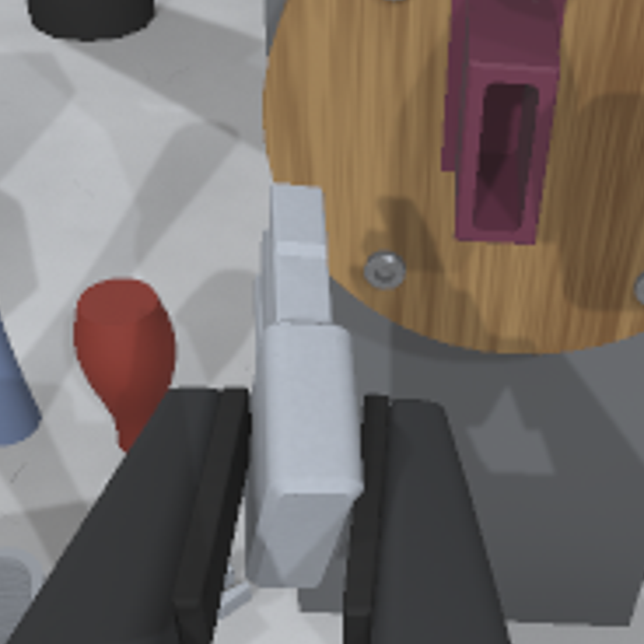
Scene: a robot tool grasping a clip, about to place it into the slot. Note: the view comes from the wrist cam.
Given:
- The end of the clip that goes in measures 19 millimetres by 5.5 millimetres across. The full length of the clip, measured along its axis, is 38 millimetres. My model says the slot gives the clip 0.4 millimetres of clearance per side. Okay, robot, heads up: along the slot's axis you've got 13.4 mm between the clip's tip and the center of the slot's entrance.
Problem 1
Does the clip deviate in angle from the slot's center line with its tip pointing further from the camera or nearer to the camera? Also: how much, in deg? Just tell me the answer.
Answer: Nearer, 15 deg

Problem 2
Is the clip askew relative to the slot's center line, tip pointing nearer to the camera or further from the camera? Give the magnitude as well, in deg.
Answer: Nearer, 15 deg

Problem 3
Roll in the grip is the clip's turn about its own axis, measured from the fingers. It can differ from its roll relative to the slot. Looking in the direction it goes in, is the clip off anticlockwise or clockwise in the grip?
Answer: clockwise

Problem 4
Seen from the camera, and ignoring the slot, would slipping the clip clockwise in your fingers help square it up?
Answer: No

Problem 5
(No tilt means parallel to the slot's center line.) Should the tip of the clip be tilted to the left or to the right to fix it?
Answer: The tip should be tilted to the right.

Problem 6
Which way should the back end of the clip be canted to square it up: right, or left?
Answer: It should be canted left.

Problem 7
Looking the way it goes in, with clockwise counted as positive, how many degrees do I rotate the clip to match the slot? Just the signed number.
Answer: -10

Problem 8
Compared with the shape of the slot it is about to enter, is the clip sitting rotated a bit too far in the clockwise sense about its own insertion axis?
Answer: Yes

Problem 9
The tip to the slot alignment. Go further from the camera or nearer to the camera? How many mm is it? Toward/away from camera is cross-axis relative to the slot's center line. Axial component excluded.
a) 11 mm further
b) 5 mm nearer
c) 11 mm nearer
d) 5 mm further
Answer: b

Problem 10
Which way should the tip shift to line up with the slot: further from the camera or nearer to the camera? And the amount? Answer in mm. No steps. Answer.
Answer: Nearer, 5 mm

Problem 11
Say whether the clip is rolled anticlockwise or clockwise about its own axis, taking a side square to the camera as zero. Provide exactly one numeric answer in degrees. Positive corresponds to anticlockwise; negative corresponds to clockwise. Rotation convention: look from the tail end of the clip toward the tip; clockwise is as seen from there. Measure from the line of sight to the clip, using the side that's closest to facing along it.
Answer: -9
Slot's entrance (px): [504, 161]
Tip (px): [286, 238]
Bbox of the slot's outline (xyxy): [471, 81, 540, 232]
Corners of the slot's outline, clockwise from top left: [485, 81], [540, 85], [521, 232], [471, 229]
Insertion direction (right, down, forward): [0.00, -0.70, 0.71]
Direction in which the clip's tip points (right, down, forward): [-0.12, -0.86, 0.50]
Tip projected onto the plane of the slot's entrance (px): [300, 176]
